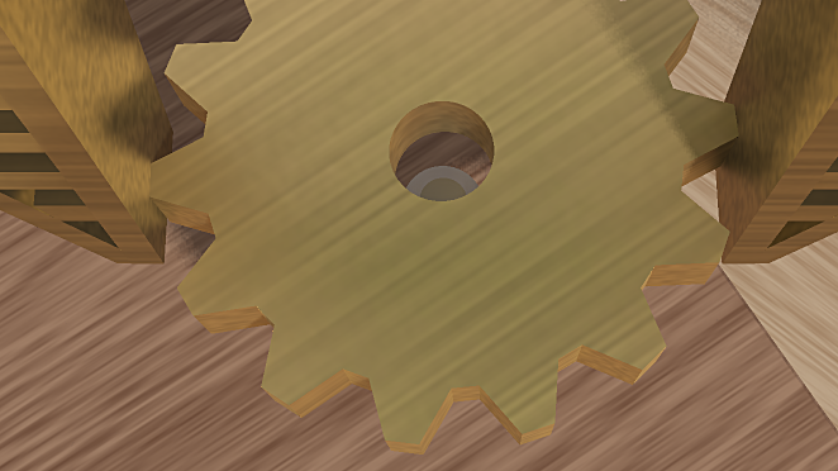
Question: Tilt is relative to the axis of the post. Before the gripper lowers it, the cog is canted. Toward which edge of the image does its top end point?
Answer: Left
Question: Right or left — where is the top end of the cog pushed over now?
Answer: It is pushed over to the left.
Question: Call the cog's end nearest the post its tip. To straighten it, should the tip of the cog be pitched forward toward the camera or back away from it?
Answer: The tip should be pitched back away from the camera.
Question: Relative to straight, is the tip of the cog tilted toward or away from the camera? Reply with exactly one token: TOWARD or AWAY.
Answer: TOWARD
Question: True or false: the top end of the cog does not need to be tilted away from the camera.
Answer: True
